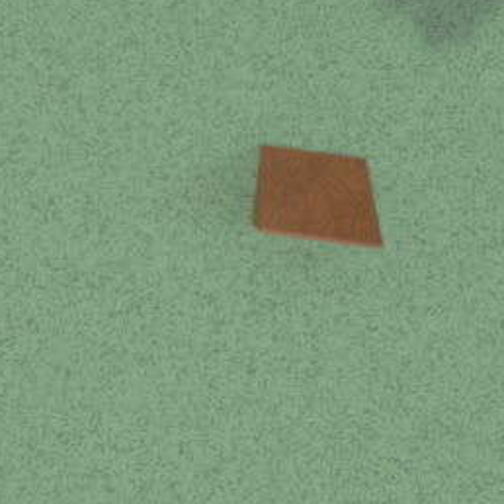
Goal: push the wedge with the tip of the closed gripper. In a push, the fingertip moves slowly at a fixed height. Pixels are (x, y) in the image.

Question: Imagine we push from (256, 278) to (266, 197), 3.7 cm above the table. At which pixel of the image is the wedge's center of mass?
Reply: (312, 204)

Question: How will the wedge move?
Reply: It slides, and turns clockwise by about 40° (seen from above).
